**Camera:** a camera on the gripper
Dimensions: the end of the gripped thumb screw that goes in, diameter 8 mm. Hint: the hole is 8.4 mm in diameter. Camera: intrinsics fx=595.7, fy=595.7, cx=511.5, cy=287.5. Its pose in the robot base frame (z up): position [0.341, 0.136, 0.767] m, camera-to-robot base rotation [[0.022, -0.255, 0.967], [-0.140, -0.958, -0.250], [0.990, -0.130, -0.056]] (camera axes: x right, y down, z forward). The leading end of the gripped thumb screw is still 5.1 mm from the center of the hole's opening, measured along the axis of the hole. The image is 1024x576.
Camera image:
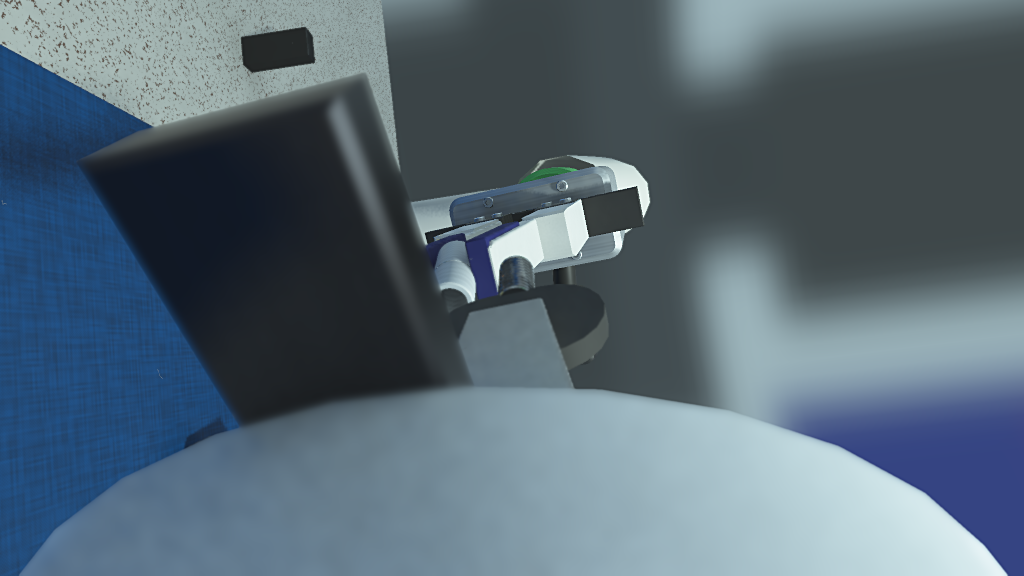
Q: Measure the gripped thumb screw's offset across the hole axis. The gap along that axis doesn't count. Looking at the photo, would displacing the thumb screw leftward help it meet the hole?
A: Yes
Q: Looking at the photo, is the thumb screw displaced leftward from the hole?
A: No
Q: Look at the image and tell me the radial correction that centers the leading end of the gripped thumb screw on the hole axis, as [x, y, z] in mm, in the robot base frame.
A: [2.6, -8.9, -17.3]
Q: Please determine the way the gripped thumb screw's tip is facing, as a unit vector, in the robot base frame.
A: [0.97, 0.23, 0.02]
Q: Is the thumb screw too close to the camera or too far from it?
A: Too close
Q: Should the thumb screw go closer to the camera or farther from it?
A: Farther
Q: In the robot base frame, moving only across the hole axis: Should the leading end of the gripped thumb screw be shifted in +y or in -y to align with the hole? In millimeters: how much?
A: -y, 8.9 mm
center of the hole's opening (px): [450, 303]
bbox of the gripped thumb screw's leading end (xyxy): [499, 255, 533, 285]
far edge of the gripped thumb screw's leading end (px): [514, 285]
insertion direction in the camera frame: [0.00, -0.49, 0.87]
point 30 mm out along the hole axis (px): [436, 382]
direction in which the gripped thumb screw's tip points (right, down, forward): [0.01, -0.47, 0.88]
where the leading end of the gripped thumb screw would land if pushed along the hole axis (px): [516, 260]
